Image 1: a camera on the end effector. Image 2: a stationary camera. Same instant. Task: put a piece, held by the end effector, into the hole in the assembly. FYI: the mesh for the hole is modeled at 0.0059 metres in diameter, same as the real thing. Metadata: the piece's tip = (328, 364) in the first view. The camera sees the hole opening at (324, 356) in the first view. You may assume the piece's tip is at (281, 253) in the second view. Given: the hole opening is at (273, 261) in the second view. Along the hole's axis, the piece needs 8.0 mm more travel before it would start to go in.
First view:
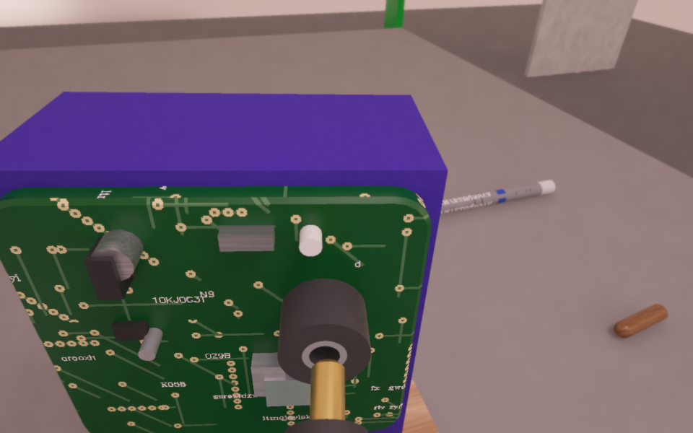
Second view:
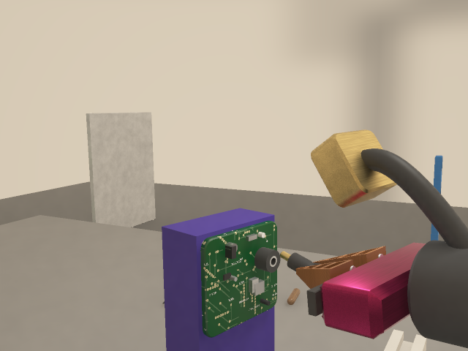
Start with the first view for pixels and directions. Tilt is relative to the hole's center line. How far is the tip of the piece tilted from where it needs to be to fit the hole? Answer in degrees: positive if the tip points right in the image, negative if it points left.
+3°
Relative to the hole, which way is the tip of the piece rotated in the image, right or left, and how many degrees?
Right, 3 degrees
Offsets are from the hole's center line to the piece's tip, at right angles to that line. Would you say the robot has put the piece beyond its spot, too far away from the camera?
No
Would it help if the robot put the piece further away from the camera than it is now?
Yes
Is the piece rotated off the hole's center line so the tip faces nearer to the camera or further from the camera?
Nearer
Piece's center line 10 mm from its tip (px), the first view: (326, 426)
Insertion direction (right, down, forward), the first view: [-0.06, -0.57, 0.82]
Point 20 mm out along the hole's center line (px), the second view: (294, 267)
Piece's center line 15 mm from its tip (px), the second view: (296, 262)
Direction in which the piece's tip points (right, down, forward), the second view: [-0.67, -0.31, 0.68]
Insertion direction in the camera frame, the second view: [-0.71, -0.09, 0.70]
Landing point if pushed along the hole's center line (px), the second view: (273, 251)
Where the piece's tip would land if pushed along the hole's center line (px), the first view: (327, 327)
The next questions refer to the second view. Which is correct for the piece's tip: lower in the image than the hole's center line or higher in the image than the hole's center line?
Higher
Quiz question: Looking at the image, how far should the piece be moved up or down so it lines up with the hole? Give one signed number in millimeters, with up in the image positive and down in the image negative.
-7.3 mm
